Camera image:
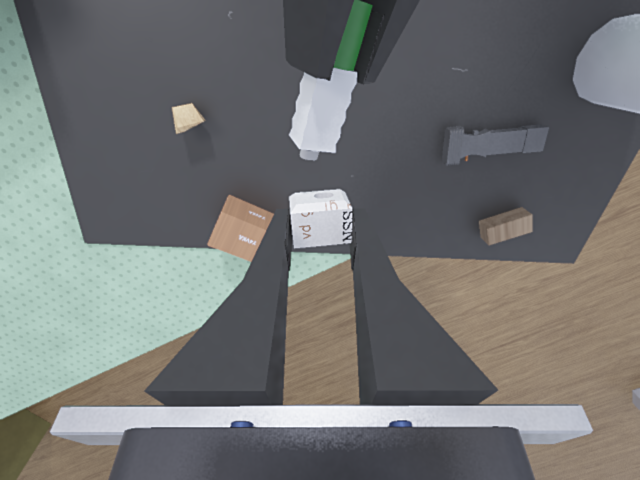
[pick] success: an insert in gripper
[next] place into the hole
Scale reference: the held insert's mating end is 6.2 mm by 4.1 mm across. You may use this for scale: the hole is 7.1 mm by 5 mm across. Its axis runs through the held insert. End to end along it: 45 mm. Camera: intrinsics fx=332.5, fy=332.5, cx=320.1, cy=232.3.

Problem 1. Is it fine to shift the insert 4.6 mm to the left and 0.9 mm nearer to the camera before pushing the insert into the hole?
No. That move goes the wrong way. Tilt the insert's rear end 17° to the left and 6° further from the camera, pivoting on its tip. Twist it 17° clockwise, as seen from its rear end. Shift the insert 4.6 mm to the right and 0.9 mm nearer to the camera. Then push it straight in.
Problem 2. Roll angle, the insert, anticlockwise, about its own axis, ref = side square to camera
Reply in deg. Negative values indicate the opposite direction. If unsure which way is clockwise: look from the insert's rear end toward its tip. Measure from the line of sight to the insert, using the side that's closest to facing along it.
+26
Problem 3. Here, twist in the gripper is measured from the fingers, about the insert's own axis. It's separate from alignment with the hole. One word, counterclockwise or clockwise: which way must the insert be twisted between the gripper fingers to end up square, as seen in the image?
counterclockwise
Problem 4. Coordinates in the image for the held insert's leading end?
(308, 157)
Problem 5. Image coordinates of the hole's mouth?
(323, 195)
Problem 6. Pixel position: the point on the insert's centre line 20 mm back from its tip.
(323, 97)
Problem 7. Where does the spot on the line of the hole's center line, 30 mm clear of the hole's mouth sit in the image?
(319, 106)
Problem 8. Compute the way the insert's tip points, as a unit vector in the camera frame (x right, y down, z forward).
[-0.26, 0.79, 0.55]
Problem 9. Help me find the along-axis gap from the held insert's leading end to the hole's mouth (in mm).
13.8 mm
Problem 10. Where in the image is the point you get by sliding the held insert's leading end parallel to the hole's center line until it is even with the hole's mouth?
(310, 195)
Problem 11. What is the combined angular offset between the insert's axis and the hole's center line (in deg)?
18°
